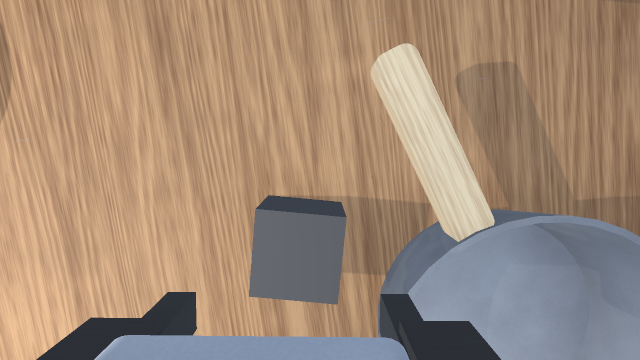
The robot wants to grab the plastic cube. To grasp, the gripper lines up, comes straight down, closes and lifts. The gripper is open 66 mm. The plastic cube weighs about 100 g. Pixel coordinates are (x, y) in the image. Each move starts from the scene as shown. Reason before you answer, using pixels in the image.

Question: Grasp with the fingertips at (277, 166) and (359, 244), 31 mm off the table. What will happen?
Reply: Way in: clear.
The fingers overlap it by 18 mm from their tips.
They meet a corner or a slope.
That's too steep for friction to hold.
Answer: It slips out as the fingers close.

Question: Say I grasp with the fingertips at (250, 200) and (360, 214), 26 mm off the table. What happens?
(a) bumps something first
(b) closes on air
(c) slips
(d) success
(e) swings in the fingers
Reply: Way in: clear.
The fingers overlap it by 23 mm from their tips.
Width at the pads: 48 mm
Once gripped, the pads press on it head-on.
Weight: about 100 g
Center of mass: (299, 244), 23 mm horizontally from the middle of where it's gripped
The pads can hold that.
Answer: d

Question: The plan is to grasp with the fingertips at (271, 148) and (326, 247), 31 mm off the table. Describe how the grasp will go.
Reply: Way in: a finger hits the plastic cube at (338, 252).
Answer: A finger hits the plastic cube on the way in.

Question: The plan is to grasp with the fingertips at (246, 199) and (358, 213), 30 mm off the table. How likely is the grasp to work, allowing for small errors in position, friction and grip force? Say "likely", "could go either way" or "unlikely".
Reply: Way in: clear.
The fingers overlap it by 19 mm from their tips.
Width at the pads: 48 mm
Once gripped, the pads press on it head-on.
Weight: about 100 g
Center of mass: (299, 244), 23 mm horizontally from the middle of where it's gripped
The pads can hold that.
Answer: likely

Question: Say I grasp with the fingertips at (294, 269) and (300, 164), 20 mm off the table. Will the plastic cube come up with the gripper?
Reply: Way in: a finger hits the plastic cube at (300, 300).
Answer: No
